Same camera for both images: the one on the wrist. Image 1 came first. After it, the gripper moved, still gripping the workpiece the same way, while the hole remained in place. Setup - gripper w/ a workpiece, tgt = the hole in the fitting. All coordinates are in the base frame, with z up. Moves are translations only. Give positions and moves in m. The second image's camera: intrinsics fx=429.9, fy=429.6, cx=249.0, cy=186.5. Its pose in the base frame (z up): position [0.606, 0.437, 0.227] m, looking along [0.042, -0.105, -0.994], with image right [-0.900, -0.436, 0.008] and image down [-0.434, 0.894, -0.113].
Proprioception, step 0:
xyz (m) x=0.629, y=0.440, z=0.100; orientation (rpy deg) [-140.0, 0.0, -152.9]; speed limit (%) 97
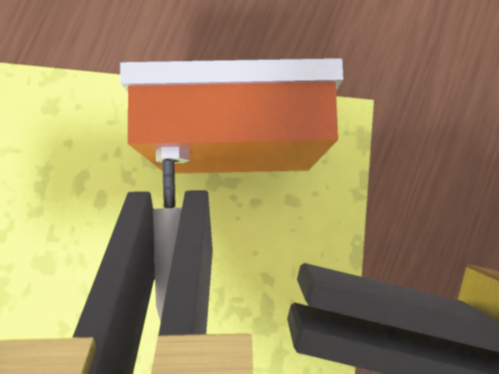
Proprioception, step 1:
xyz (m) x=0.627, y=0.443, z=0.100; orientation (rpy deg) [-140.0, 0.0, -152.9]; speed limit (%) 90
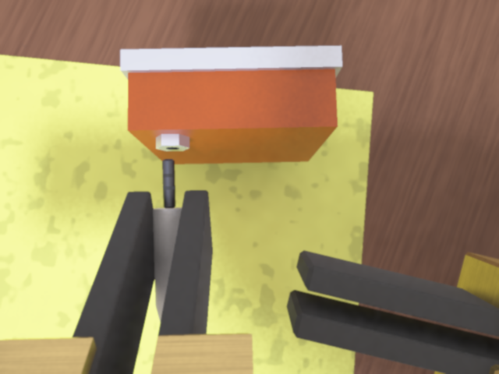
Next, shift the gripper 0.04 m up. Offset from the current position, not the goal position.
x=0.000, y=0.000, z=0.040
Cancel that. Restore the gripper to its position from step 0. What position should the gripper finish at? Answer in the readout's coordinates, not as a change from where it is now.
x=0.629, y=0.440, z=0.100
